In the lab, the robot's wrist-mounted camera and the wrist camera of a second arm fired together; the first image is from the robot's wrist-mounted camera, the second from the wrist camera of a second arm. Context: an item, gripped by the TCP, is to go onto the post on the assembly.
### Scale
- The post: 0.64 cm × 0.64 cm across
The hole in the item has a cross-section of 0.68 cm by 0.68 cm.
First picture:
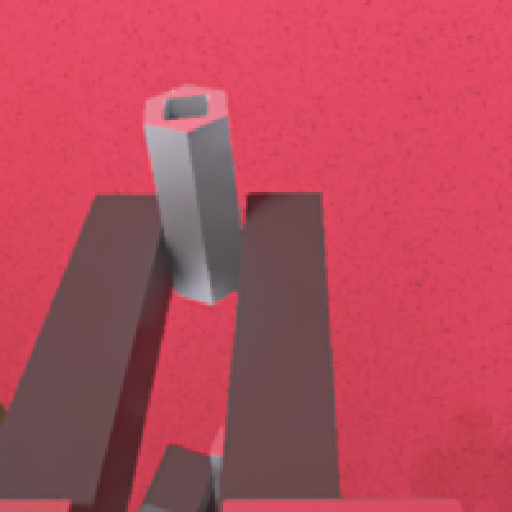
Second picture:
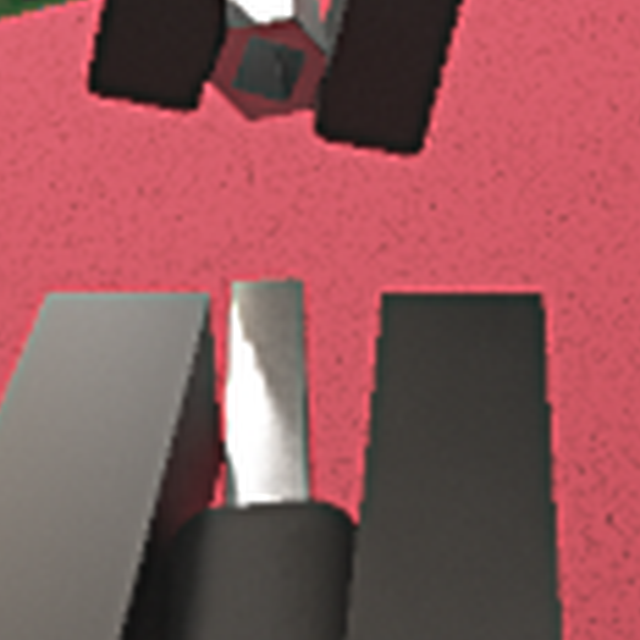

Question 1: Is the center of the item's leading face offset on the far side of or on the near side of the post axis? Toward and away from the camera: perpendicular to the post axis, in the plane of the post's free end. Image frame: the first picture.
Near side

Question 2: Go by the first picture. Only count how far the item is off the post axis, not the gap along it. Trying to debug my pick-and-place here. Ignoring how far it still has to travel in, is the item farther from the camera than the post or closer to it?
Closer

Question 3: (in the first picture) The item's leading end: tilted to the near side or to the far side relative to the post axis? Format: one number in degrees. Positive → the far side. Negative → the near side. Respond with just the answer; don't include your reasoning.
-2

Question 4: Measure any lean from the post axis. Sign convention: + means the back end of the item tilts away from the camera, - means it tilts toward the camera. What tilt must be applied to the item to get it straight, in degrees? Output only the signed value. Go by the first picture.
-2

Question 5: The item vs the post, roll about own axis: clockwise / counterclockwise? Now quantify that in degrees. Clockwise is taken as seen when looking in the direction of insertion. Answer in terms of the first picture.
23 degrees counterclockwise

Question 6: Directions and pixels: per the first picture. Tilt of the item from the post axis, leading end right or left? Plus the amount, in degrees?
2 degrees right
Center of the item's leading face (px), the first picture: [211, 276]
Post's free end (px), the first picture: [230, 443]
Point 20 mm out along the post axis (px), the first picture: [224, 374]
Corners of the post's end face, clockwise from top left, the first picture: [220, 425], [250, 432], [240, 461], [209, 453]
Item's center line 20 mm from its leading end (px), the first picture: [196, 178]
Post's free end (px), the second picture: [269, 310]
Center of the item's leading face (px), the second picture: [269, 70]
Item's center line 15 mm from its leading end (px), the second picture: [262, 18]
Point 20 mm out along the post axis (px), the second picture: [269, 196]
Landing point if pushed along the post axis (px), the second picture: [269, 296]
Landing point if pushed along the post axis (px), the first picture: [228, 449]
